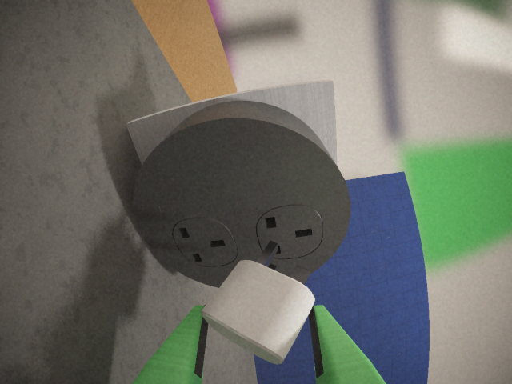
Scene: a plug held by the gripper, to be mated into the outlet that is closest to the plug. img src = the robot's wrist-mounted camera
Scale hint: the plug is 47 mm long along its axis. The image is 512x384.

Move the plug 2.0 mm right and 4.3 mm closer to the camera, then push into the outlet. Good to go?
Not yet. Swing the plug's tail end 31° right and 3° closer to the camera, pivoting on its tip. Roll it 10° counterclockwise, as seen from its tail end. Then make that move, and slide it straight in.
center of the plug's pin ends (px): [290, 264]
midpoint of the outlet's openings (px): [290, 234]
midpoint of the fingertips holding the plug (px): [259, 311]
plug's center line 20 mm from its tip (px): [271, 295]
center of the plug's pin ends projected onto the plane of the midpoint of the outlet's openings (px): [287, 240]
